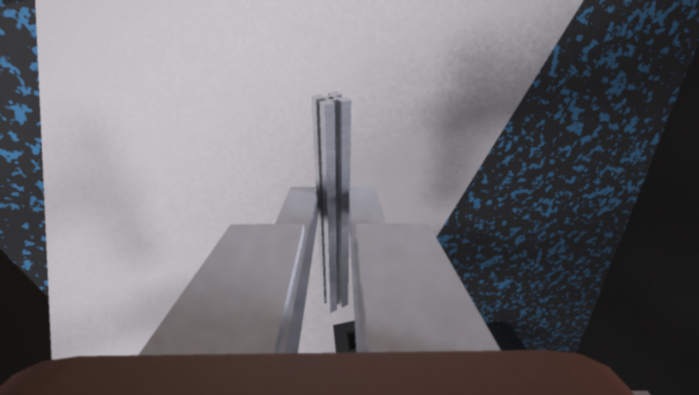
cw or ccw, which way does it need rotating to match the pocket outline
cw
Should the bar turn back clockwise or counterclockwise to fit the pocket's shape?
clockwise
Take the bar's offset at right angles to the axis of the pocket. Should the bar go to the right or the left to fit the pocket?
It should go to the right.
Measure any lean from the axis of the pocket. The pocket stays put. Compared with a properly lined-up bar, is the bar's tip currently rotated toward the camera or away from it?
The tip is rotated 8.6° away from the camera.
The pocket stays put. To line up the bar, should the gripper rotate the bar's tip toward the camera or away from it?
Rotate the tip 8.6° toward the camera.
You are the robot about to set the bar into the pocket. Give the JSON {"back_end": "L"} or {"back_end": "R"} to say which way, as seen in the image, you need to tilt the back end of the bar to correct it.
{"back_end": "L"}
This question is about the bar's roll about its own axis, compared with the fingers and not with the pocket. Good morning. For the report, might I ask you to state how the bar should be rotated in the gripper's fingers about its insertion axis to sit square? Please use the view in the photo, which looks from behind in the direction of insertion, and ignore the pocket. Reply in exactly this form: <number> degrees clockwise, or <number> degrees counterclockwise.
28.9 degrees clockwise
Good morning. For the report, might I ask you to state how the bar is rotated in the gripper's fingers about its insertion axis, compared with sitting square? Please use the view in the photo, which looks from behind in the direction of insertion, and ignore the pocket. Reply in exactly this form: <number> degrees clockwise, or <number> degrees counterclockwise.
28.9 degrees counterclockwise
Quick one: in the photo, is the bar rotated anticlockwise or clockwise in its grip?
It's rotated anticlockwise in its grip.
